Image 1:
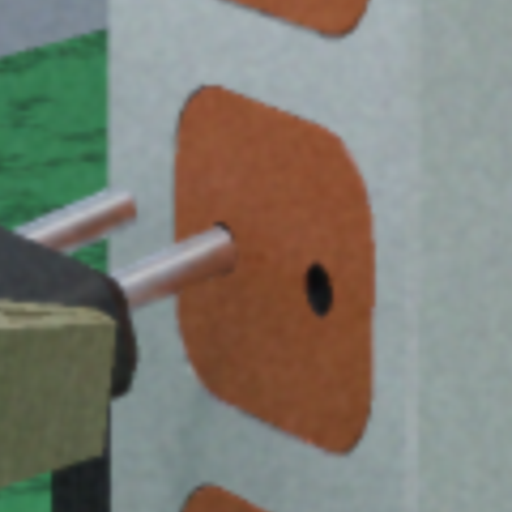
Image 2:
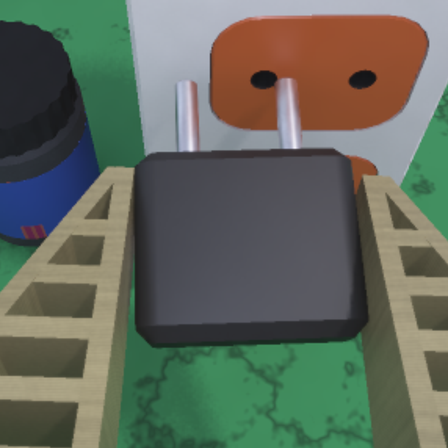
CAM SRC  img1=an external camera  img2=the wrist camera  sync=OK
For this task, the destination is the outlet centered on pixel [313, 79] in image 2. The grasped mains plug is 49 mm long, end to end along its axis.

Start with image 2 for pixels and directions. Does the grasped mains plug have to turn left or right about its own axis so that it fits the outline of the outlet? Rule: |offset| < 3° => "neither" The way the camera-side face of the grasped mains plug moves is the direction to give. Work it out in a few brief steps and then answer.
Across its tip, its midline runs from (174, 83) to (296, 80)
Matched to the outlet, that would run from (175, 84) to (296, 80)
So it's rolled about 2° right
Answer: neither

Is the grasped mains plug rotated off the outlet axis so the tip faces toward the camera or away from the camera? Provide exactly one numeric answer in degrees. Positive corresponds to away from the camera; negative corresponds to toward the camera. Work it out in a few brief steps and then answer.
Tip at (235, 82)
30 mm back along its center line: (245, 234)
If it were straight, that would be at (240, 217)
The difference has a component of 22.5 px away from the camera
At about 2.95 px/mm, that's 22.5 / 2.95 = 7.6 mm
Its rear end leans asin(7.6 / 30) = 15° that way, so its tip points toward the camera
Answer: -15

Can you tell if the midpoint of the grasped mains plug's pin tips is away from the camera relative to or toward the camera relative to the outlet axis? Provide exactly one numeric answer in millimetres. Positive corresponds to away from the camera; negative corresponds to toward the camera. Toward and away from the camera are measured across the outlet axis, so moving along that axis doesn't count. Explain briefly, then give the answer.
Image 2: tip at (235, 82), outlet at (313, 79)
Image 1: tip at (178, 224), outlet at (270, 268)
Let g be the gap along the axis, d the offset away from image 2's camera, and s the offset to the right in image 2
s ≈ -14.7 mm
In image 2 it looks -1.7 mm out along the axis: 0.74 g + 0.67 d + 0.05 s = -1.7
In image 1 it looks -5.5 mm across the axis (down is positive): 0.99 d + 0.13 s = -5.5
Solving: g = 2.0 mm, d = -3.6 mm
Answer: -3.6
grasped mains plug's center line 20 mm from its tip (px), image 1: (6, 299)
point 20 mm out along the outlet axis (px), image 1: (85, 293)
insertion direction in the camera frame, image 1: [0.88, -0.13, 0.46]
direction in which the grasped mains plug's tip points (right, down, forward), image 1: [0.83, -0.37, 0.42]
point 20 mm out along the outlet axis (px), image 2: (322, 164)
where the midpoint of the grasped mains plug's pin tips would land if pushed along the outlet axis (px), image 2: (235, 74)
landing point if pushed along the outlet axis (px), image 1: (195, 222)

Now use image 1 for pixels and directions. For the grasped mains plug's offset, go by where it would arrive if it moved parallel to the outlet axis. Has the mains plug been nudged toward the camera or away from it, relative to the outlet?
Away from it

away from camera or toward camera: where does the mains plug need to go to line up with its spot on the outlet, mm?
toward camera, 14.1 mm

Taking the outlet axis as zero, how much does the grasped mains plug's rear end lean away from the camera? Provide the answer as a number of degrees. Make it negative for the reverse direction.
2
